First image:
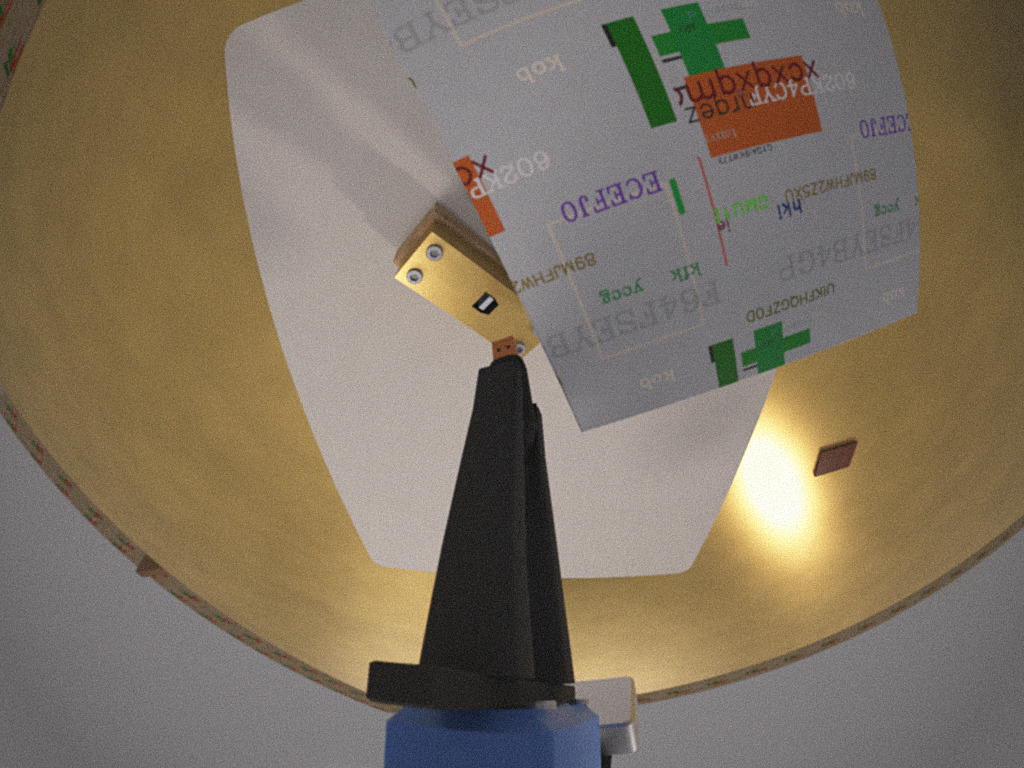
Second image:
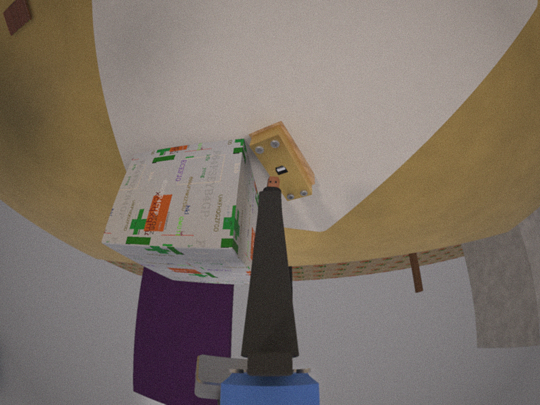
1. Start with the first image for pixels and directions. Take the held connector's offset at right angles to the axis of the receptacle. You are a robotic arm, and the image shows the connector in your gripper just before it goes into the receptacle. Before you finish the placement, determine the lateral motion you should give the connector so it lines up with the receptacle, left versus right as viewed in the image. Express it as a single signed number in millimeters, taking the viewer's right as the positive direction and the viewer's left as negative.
-5.9 mm
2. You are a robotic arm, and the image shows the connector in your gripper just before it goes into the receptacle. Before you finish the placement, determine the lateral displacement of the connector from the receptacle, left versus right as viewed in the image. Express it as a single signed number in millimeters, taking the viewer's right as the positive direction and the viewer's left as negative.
+5.9 mm
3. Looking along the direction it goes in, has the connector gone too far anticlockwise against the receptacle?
No
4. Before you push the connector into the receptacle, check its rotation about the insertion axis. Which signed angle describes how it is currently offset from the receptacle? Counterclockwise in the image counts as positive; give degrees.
-28°
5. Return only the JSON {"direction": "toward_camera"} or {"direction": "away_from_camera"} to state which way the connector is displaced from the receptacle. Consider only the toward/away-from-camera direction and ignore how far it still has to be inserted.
{"direction": "away_from_camera"}
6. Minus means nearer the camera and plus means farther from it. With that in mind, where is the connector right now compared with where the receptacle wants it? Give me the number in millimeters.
+6.2 mm
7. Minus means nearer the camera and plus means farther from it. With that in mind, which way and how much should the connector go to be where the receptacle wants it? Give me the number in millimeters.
-6.2 mm
